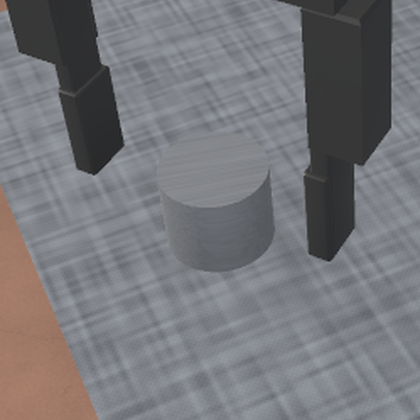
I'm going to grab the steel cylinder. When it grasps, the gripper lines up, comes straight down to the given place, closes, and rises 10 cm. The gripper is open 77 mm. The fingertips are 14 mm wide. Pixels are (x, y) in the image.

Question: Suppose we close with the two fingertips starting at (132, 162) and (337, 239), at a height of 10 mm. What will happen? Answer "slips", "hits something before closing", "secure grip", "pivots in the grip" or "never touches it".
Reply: secure grip
